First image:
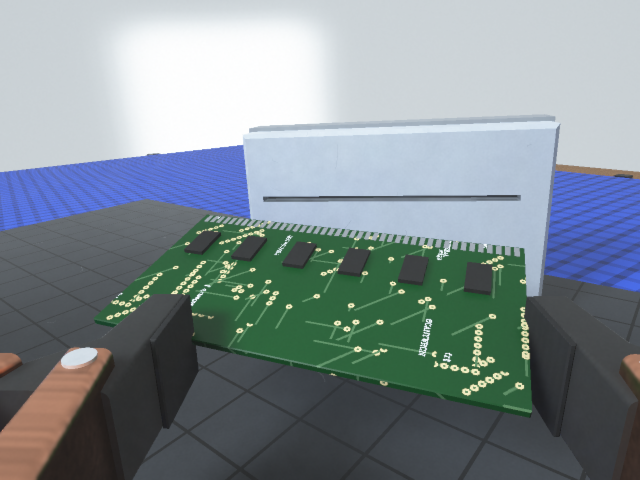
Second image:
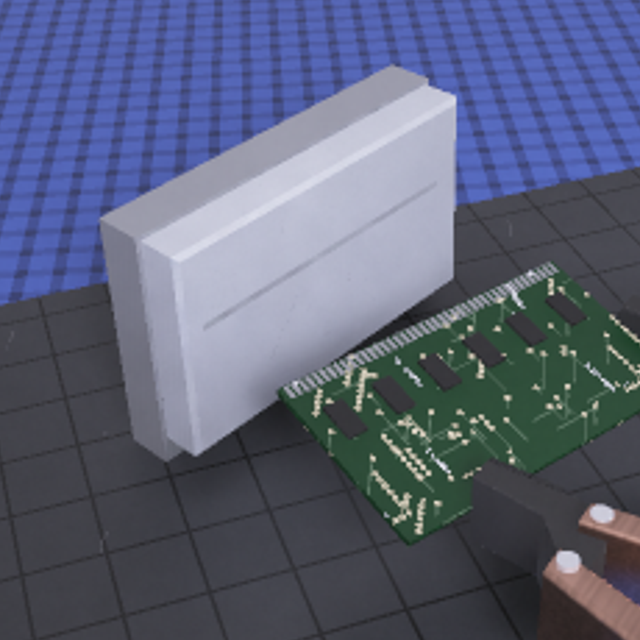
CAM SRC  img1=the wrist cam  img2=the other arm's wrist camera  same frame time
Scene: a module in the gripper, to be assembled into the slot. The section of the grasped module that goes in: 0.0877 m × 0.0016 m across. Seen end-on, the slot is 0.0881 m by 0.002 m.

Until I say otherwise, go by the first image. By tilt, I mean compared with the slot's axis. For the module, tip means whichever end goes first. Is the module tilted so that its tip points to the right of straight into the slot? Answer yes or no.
yes
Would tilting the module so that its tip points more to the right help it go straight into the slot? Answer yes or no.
no
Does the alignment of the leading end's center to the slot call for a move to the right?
yes
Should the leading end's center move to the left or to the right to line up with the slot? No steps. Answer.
right
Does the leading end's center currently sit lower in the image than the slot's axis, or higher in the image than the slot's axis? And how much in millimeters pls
lower, 0.5 mm
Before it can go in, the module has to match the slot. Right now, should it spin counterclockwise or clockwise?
counterclockwise
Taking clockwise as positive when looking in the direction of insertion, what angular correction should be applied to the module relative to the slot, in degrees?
-2°
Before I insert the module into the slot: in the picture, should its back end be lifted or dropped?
Lifted
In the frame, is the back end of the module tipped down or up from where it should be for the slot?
down
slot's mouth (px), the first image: (384, 198)
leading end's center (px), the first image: (347, 231)
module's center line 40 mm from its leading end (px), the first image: (291, 333)
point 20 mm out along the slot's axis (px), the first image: (380, 213)
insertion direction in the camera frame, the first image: [0.20, -0.31, 0.93]
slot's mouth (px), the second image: (328, 250)
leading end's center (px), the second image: (423, 322)
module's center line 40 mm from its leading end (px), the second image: (535, 436)
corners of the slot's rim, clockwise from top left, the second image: (208, 321), (432, 183), (432, 189), (208, 328)
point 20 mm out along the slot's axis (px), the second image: (385, 279)
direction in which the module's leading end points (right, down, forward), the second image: [-0.59, -0.61, 0.53]
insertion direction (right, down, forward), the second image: [-0.72, -0.36, 0.60]
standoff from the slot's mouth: 38.5 mm
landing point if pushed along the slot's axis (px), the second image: (308, 263)
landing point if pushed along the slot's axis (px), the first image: (363, 199)
